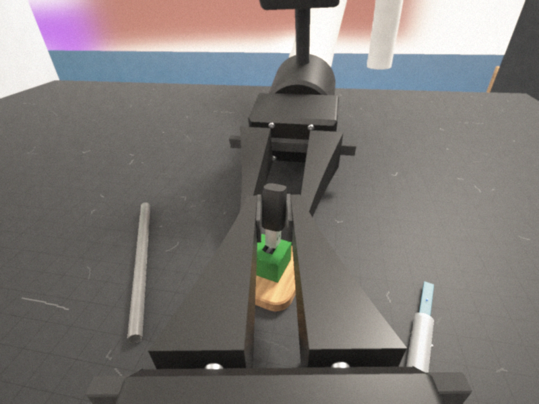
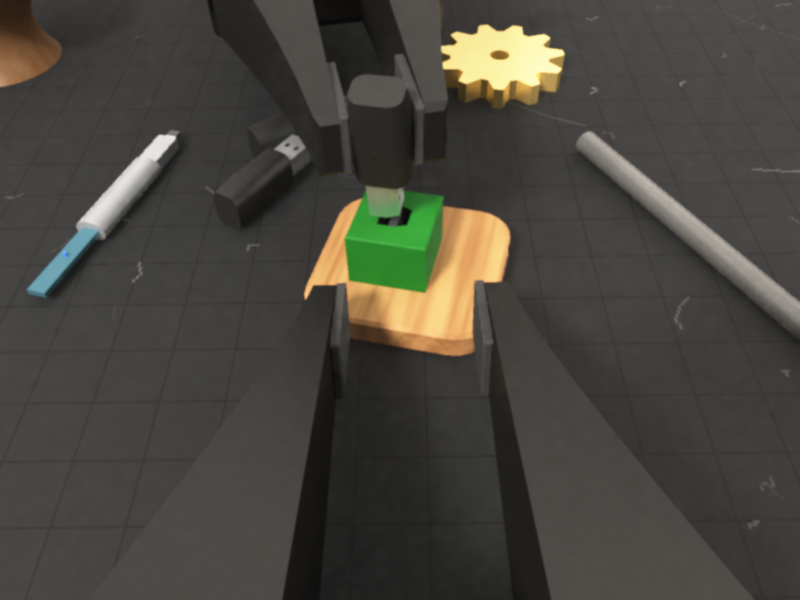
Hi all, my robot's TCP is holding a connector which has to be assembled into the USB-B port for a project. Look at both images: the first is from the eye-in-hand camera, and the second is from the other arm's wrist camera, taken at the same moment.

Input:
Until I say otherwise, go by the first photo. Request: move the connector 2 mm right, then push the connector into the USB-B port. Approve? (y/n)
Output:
No. That move goes the wrong way. Swing the connector's back end 4 degrees left and 10 degrees towards the camera, pivoting on its bottom. Turn it 2 degrees clockwise, as seen from its back end. Shift the connector 2 mm left. Then push it straight in.
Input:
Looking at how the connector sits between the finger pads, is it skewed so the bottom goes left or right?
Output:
Left
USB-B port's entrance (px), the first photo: (269, 248)
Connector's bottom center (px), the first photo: (272, 244)
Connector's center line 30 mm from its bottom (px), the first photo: (274, 198)
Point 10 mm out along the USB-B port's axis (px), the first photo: (269, 235)
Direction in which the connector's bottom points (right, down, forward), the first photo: [-0.04, 0.91, 0.42]
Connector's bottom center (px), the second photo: (387, 205)
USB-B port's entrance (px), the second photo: (395, 215)
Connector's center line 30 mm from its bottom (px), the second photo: (379, 114)
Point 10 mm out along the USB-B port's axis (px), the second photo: (394, 183)
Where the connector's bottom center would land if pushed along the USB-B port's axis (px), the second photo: (387, 216)
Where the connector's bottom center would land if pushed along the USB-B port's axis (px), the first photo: (272, 248)
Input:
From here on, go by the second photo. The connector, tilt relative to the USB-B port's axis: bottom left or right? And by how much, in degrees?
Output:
Right, 2 degrees
